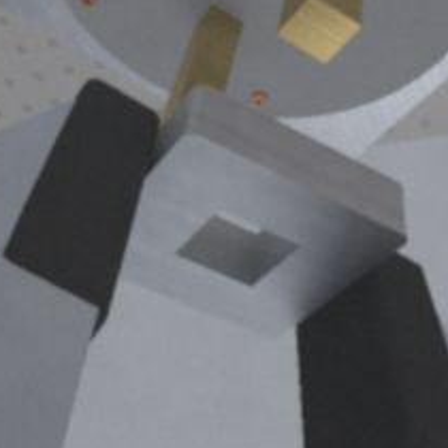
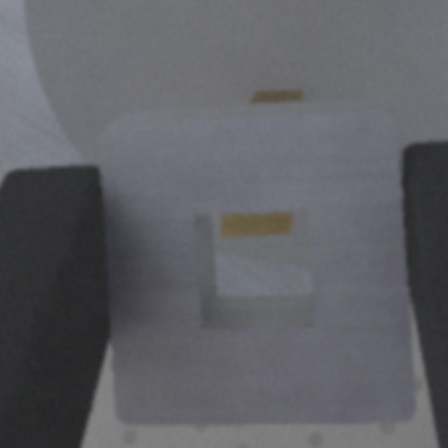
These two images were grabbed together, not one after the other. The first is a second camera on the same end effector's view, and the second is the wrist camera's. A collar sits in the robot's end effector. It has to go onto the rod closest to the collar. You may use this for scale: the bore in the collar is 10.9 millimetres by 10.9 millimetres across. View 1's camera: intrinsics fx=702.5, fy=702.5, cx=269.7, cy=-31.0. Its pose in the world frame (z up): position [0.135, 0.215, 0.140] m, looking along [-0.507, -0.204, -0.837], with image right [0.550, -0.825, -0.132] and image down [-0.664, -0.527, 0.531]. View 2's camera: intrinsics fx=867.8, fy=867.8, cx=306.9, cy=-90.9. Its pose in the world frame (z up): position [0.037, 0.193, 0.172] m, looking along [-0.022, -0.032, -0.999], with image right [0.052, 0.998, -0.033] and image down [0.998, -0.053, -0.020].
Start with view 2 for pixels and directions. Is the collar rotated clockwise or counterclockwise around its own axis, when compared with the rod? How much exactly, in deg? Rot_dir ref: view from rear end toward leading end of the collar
counterclockwise, 1°

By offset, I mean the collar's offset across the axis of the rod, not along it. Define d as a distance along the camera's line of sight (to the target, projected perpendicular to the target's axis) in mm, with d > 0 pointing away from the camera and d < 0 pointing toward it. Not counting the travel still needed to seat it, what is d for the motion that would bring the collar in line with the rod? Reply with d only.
7

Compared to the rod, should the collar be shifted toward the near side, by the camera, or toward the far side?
Toward the far side, 7 mm.

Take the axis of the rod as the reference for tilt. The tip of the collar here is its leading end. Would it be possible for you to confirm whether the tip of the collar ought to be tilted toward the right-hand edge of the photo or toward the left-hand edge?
It ought to be tilted toward the left-hand edge.

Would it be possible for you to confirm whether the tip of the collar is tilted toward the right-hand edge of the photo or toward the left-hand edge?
It is tilted toward the right-hand edge.

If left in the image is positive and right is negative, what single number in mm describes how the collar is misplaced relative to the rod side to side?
-3 mm

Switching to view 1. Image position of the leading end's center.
(243, 196)

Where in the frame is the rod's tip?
(318, 30)

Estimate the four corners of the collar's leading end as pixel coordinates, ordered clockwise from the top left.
(199, 78), (407, 184), (277, 288), (92, 208)

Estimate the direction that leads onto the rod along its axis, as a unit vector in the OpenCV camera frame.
[0.13, -0.53, 0.84]

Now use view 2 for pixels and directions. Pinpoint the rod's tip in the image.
(254, 200)

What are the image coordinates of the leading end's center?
(265, 242)

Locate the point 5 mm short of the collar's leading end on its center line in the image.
(258, 261)

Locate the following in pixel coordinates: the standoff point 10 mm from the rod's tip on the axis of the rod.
(247, 225)

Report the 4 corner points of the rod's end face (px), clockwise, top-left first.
(218, 167), (286, 164), (290, 234), (221, 237)

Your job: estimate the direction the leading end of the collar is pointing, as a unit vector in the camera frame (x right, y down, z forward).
[0.10, 0.02, 0.99]

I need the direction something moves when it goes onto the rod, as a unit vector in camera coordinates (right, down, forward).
[0.03, 0.02, 1.00]

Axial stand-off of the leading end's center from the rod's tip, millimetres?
33 mm

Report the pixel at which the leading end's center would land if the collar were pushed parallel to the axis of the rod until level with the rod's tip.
(284, 158)

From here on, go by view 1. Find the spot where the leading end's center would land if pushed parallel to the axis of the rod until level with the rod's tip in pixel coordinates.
(275, 37)

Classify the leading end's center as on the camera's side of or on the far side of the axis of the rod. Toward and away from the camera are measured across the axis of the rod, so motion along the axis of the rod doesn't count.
far side

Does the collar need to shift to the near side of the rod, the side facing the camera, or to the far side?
near
